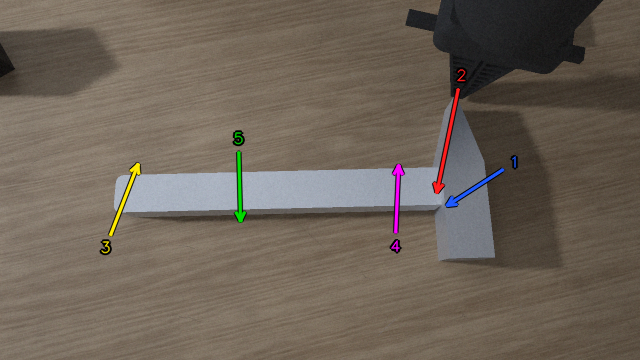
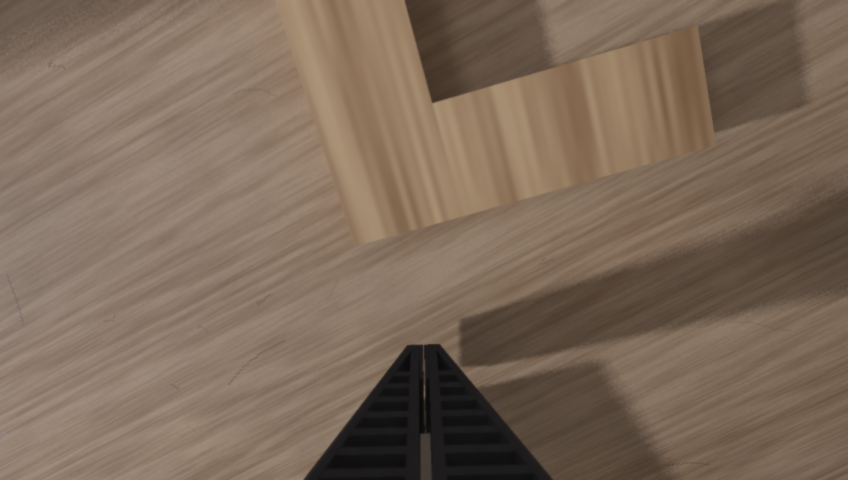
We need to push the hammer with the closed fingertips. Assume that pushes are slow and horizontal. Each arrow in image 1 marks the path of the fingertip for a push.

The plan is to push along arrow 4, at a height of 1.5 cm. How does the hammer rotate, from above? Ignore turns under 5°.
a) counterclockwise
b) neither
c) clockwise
c
